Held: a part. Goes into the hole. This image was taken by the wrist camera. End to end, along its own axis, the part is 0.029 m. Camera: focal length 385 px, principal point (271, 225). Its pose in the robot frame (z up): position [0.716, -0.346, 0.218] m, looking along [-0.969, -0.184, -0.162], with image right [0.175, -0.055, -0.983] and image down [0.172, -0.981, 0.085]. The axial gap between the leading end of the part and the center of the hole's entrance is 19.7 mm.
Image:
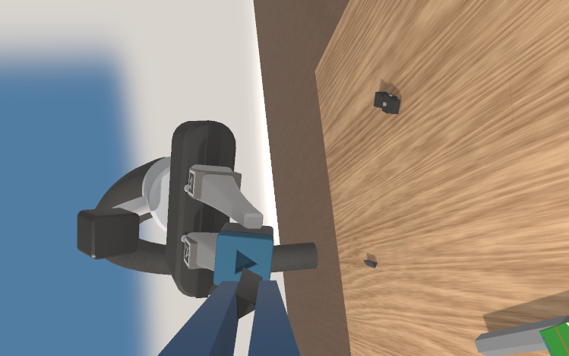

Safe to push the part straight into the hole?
Not yet. Roll the part 7° clockwise, as seen from its rear end. Move the part 3.8 mm left and 0.8 mm away from the camera. Then push it straight in.
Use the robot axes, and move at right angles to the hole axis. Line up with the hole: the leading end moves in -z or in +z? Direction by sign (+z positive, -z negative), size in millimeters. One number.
3.8
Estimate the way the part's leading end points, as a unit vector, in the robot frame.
[-0.98, 0.00, -0.17]
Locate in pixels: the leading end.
(249, 277)
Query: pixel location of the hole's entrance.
(243, 262)
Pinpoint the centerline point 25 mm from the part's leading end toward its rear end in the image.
(245, 302)
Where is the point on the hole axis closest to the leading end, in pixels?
(239, 277)
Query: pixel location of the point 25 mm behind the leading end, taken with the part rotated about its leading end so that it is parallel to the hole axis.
(245, 302)
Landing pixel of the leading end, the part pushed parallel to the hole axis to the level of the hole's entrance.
(252, 262)
